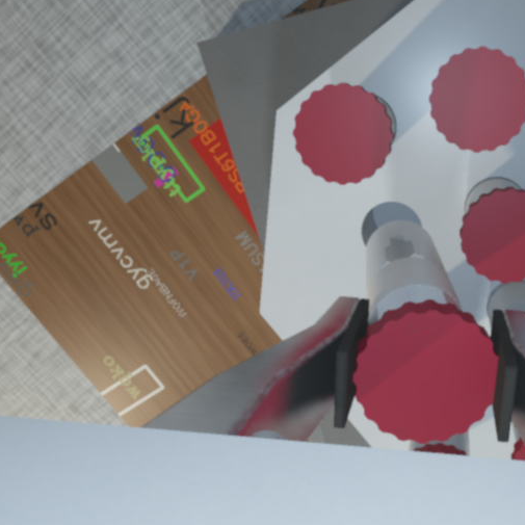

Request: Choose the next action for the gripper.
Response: Swing the gripped part's tail end 8 deg left, pivoting on its tip. Shift the gripped part 5.9 mm left. Then push it straight in.
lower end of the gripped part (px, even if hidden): [400, 253]
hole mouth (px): [392, 232]
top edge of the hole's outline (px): [391, 201]
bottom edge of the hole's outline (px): [392, 261]
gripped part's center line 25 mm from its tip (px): [405, 276]
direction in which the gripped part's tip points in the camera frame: [-0.09, -0.32, 0.94]
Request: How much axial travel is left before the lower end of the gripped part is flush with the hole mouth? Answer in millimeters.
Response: Unclear when looking along the axis: about 16 to 42 mm. A side view would settle it.
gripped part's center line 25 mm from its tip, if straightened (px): [394, 274]
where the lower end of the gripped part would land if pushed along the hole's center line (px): [406, 232]
